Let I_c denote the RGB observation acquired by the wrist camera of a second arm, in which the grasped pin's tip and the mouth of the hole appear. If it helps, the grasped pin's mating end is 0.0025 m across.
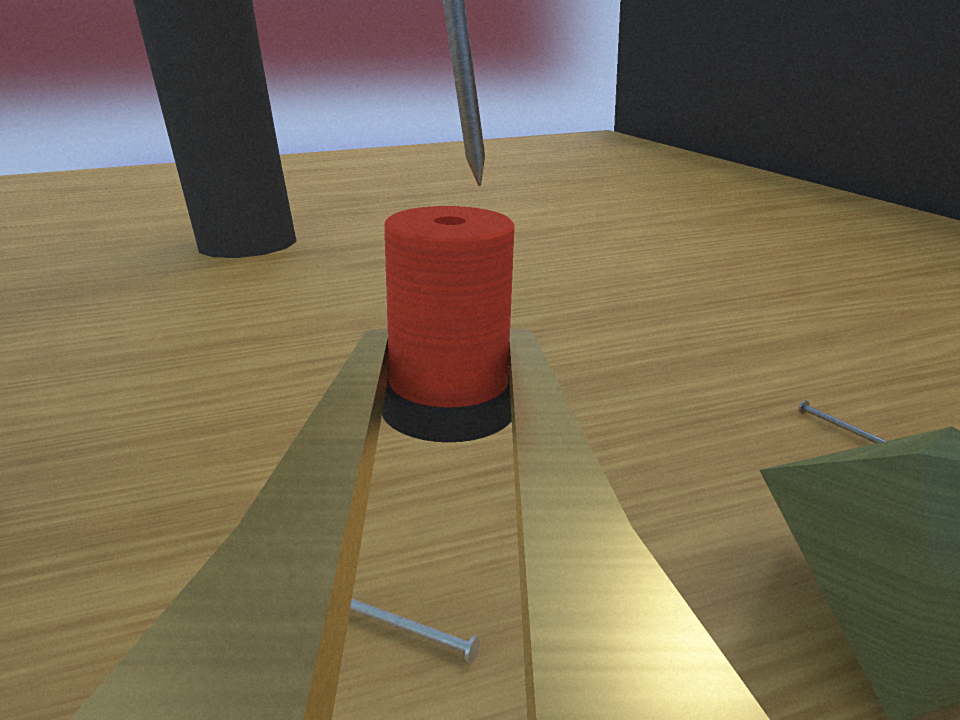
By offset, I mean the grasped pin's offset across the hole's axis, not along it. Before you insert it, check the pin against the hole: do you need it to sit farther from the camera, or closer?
Farther

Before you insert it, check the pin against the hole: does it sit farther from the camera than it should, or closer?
Closer

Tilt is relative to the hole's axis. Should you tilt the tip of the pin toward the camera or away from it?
toward

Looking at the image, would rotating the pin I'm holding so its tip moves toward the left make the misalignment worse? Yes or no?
No

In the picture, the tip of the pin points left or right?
right

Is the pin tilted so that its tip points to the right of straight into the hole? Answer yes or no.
yes

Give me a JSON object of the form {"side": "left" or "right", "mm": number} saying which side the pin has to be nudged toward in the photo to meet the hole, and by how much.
{"side": "left", "mm": 4.0}

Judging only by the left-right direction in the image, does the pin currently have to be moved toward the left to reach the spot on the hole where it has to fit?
Yes

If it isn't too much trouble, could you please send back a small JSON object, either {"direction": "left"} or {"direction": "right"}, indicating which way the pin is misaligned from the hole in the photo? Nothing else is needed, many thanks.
{"direction": "right"}
